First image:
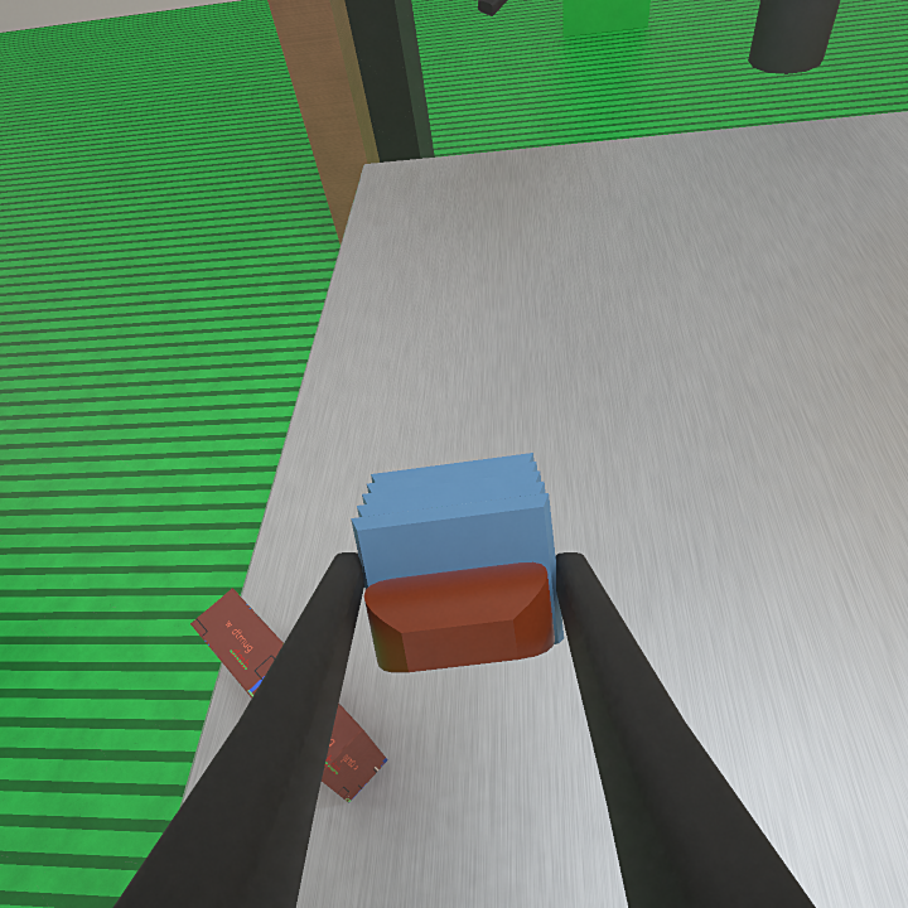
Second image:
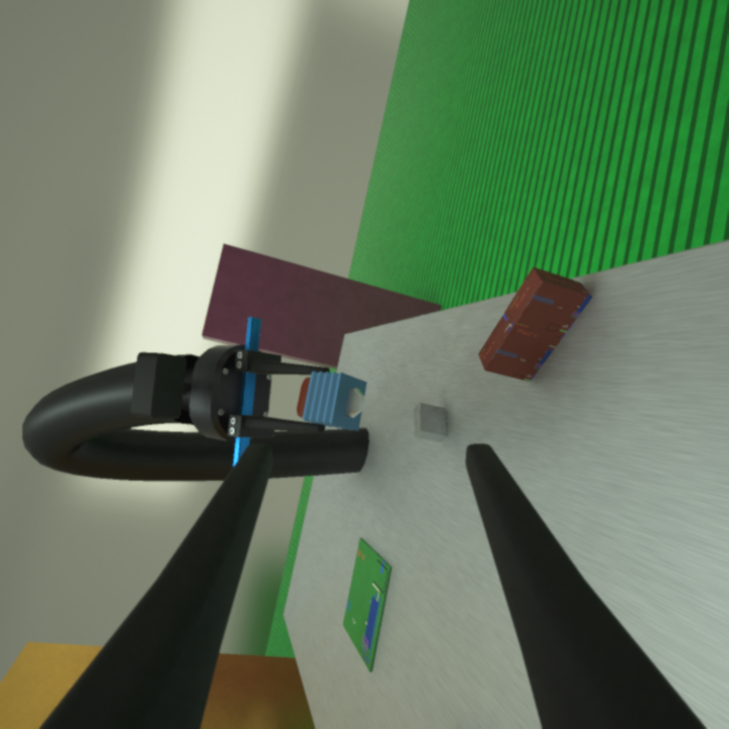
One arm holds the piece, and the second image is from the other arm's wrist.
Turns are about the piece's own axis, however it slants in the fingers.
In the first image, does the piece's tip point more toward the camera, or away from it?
away

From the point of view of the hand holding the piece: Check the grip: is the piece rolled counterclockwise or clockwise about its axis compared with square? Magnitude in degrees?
counterclockwise, 8°

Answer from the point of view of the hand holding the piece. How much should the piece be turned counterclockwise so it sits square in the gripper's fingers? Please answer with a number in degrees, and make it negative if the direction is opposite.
-8
